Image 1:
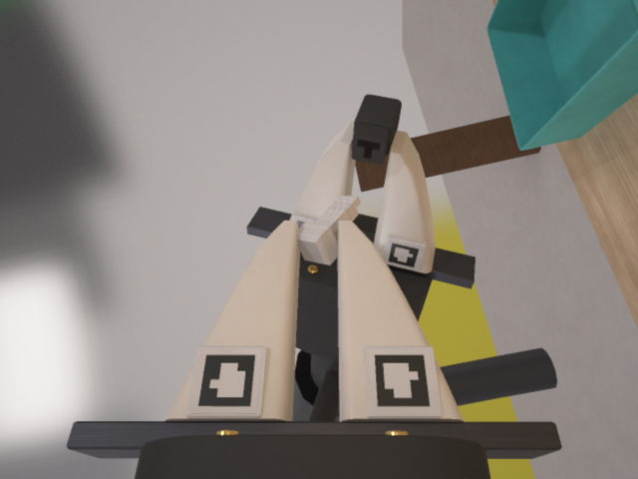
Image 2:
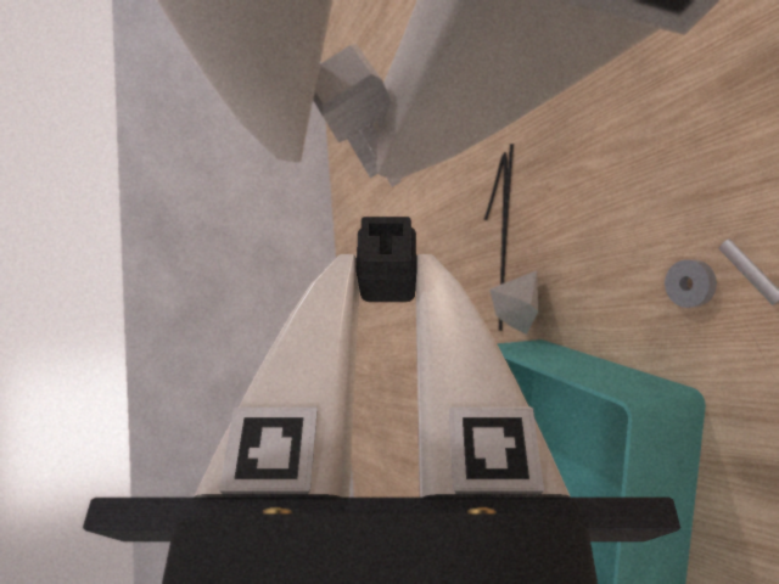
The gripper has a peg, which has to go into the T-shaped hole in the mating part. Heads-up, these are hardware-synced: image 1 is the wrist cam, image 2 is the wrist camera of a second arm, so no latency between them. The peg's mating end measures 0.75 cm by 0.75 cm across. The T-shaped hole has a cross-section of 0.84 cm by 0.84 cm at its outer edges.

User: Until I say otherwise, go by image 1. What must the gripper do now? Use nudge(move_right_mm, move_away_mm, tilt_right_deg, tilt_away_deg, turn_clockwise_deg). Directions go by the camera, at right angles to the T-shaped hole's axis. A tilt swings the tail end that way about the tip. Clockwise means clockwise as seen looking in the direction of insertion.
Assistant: nudge(-1.4, 0.0, 18, 1, 26)

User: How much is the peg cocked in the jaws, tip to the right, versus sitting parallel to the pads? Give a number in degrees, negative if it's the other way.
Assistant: 34

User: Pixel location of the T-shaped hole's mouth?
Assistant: (368, 150)

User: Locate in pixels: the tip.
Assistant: (353, 204)

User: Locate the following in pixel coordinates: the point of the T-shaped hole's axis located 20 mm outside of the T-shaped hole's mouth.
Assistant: (354, 187)

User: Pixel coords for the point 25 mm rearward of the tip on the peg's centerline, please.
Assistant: (309, 251)

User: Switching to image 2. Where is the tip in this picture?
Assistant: (389, 173)

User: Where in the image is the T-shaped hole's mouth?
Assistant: (385, 238)

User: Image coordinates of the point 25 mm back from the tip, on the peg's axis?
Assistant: (337, 73)

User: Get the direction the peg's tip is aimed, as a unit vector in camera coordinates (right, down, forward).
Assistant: [0.31, 0.41, 0.86]

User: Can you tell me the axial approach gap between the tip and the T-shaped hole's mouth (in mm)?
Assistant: 27.5 mm

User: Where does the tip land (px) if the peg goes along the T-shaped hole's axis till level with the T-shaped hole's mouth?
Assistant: (391, 239)

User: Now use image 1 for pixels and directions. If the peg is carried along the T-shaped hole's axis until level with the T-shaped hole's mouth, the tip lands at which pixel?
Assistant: (371, 151)

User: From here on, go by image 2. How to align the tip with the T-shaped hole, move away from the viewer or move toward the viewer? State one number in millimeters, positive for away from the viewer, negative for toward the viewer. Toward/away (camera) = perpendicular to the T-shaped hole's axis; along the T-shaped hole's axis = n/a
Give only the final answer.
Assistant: 0.3
